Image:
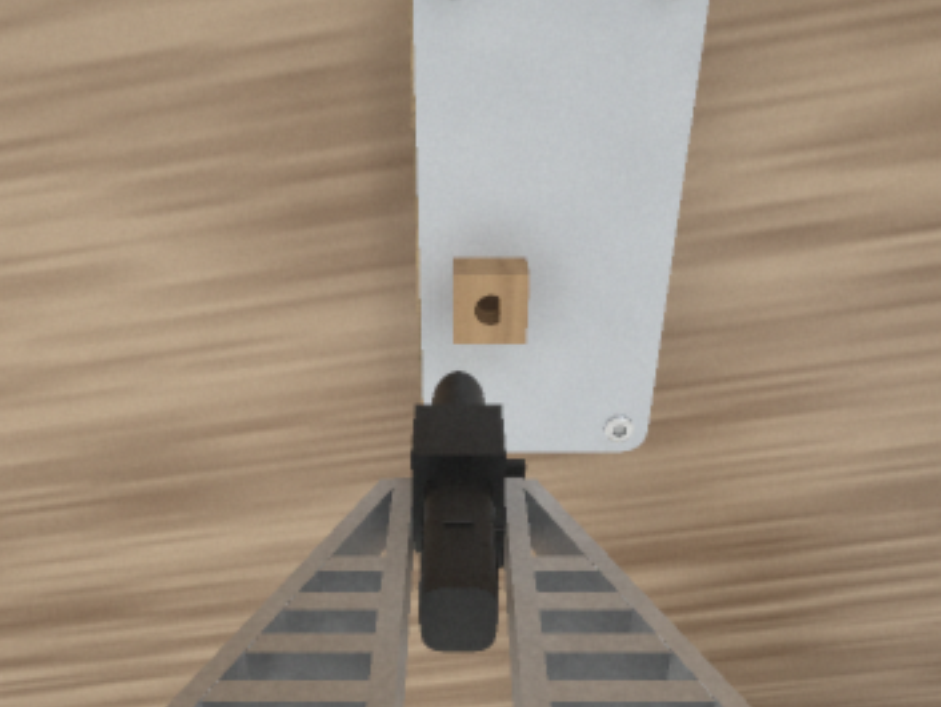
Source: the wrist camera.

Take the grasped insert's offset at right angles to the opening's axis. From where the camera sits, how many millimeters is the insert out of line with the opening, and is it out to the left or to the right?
5.2 mm, to the left
